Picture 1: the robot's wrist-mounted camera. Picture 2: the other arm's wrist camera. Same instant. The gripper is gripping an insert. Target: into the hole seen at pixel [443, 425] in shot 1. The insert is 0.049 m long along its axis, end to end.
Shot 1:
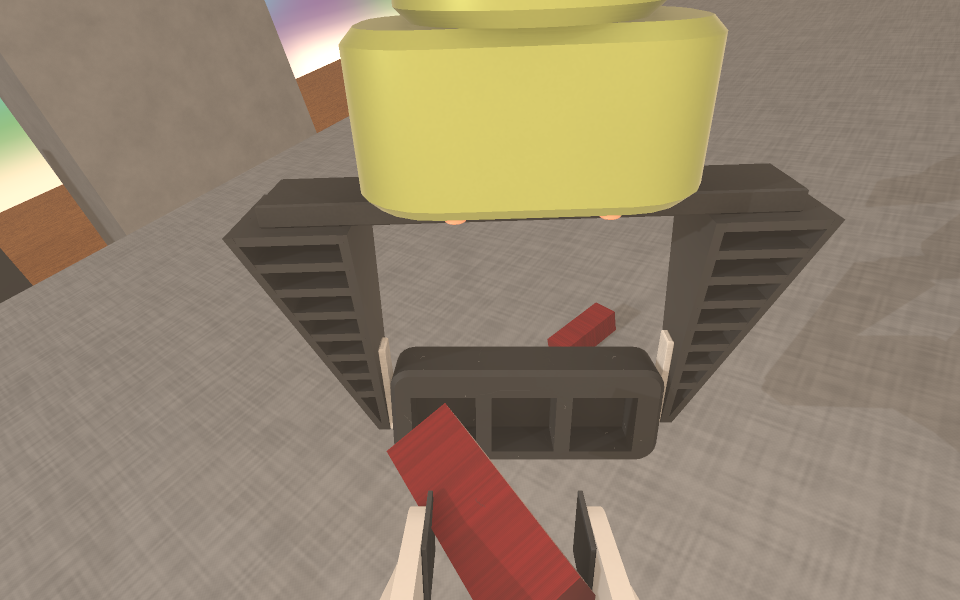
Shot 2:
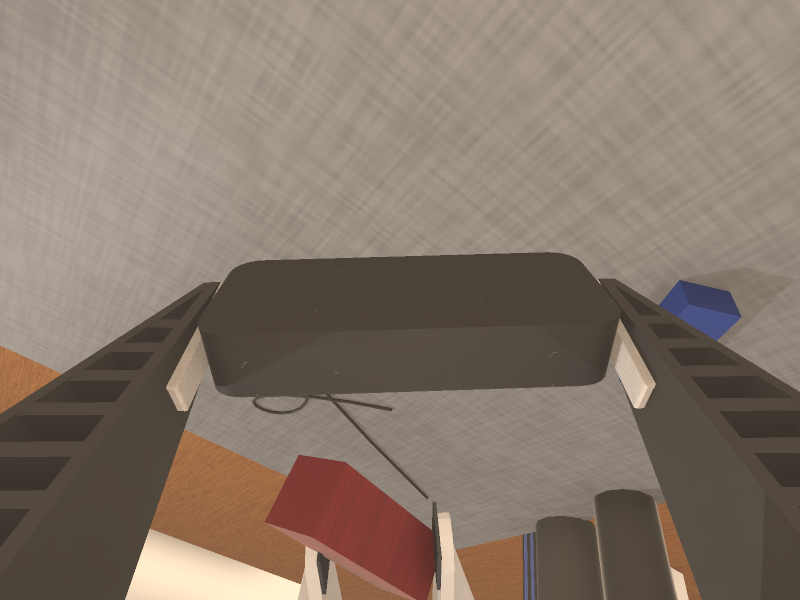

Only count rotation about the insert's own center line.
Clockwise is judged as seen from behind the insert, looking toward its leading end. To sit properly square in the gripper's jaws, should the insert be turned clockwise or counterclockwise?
clockwise
